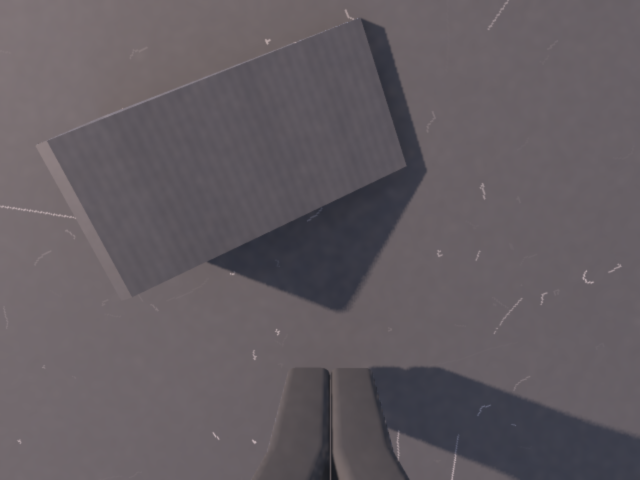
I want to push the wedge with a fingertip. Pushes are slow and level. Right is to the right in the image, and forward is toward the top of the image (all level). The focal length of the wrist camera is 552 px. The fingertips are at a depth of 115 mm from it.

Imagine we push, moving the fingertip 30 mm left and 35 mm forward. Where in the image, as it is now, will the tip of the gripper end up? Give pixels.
[167, 240]

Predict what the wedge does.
It slides, and turns clockwise by about 25° (seen from above).
